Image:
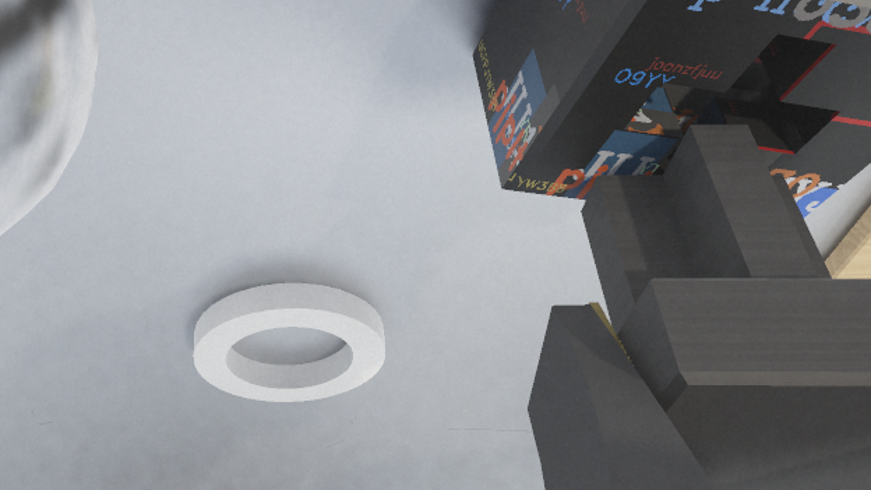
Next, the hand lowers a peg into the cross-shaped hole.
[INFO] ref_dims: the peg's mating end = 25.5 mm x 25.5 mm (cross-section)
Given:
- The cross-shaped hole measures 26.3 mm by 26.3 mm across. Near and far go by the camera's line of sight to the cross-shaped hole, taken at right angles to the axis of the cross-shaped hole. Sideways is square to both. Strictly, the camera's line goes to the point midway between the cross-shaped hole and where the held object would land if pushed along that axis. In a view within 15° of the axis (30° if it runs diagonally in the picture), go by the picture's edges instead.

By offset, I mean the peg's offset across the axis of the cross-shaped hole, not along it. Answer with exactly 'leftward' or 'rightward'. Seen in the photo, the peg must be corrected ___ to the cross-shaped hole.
rightward
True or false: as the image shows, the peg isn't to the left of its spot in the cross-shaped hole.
False
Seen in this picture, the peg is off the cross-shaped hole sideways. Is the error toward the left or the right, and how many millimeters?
Toward the left, 9 mm
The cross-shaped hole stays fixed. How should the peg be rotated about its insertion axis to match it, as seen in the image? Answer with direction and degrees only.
clockwise 13 degrees
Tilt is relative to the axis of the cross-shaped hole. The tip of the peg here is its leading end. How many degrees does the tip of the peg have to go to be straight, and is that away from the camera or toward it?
3°, toward the camera
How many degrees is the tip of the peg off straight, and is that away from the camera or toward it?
3°, away from the camera
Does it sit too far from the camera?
Yes.
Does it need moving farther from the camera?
No.
